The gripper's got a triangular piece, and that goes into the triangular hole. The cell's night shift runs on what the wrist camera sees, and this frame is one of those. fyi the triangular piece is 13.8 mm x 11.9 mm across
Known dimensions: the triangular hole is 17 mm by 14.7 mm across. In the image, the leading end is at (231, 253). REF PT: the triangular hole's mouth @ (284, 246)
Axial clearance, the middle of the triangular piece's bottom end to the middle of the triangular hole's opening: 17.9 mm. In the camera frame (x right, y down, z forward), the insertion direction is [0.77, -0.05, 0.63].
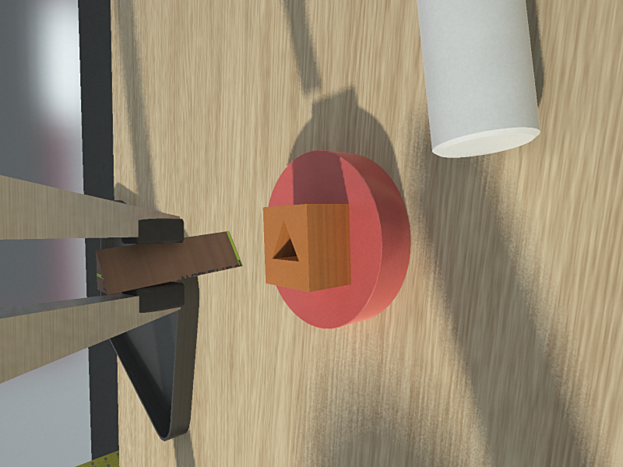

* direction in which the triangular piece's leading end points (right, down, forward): [0.77, -0.13, 0.62]
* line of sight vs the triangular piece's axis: 63°
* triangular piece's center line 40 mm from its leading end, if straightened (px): (104, 265)
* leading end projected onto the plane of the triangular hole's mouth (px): (274, 249)
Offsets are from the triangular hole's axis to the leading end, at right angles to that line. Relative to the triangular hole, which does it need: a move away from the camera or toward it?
toward
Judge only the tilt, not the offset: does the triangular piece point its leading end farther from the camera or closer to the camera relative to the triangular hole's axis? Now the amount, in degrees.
closer, 1°
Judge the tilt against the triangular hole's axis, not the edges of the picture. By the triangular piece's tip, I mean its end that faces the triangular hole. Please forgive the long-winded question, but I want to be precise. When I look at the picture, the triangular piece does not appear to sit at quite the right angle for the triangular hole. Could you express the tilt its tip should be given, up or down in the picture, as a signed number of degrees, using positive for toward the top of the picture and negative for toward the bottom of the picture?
-5°
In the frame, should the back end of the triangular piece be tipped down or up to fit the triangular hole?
up
